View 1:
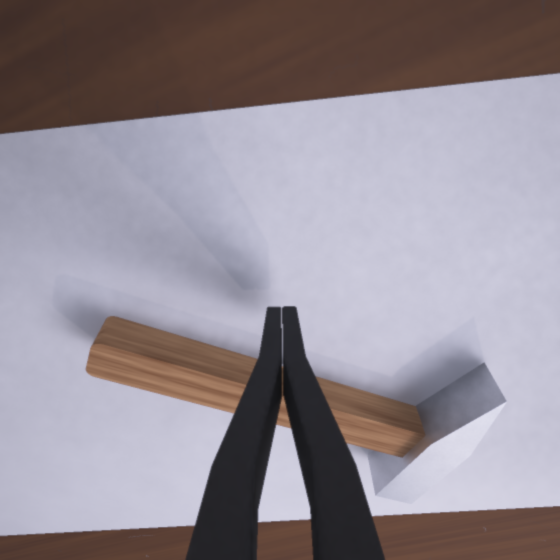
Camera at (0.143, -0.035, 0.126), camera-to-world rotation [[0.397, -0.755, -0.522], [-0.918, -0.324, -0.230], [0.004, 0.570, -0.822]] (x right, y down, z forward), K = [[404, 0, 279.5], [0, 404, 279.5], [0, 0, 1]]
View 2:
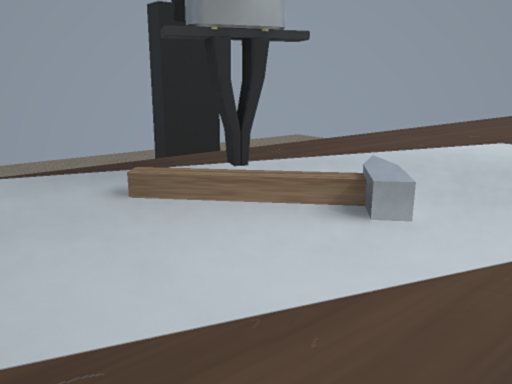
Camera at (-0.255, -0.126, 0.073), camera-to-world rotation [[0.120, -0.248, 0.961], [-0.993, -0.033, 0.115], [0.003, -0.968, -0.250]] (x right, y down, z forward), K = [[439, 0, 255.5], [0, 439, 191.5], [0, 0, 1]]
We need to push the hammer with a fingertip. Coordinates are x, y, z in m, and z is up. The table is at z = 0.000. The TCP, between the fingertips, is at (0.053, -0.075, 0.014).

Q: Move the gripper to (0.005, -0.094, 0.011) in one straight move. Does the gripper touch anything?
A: Yes
